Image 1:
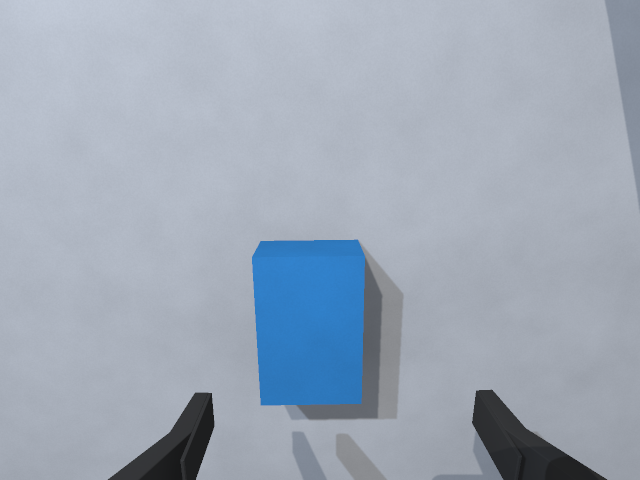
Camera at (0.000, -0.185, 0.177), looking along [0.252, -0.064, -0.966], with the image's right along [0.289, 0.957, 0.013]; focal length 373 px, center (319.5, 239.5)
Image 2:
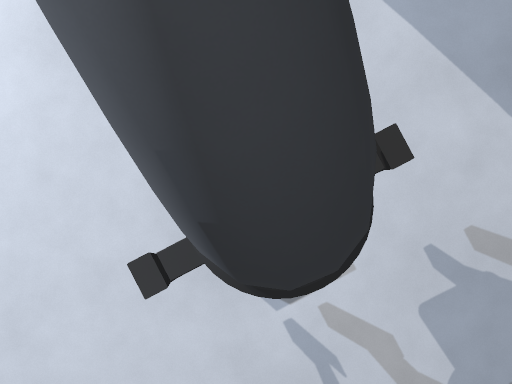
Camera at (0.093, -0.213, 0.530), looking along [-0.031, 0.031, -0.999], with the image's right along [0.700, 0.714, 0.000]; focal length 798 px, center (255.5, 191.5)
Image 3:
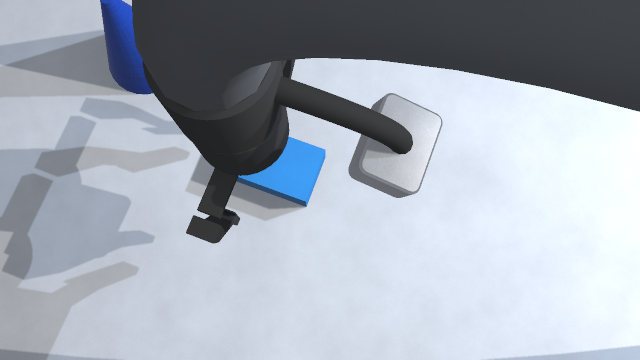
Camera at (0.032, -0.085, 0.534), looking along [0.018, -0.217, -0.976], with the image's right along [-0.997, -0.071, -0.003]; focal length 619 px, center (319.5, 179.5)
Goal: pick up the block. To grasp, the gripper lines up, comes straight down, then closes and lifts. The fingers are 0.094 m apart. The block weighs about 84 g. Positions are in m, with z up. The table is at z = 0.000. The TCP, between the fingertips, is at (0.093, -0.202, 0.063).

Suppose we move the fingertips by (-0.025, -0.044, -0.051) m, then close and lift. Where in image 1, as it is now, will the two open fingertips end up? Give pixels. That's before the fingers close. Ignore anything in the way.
(138, 315) and (332, 314)

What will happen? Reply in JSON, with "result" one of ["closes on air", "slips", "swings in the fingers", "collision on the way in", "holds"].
{"result": "collision on the way in"}

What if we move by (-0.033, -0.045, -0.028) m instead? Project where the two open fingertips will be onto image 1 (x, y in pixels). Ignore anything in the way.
(101, 326) and (326, 325)

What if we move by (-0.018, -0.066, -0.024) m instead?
(66, 374) and (289, 372)

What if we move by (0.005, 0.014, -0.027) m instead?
(264, 367) and (482, 365)

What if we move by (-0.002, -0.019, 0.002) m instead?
(160, 423) and (424, 420)
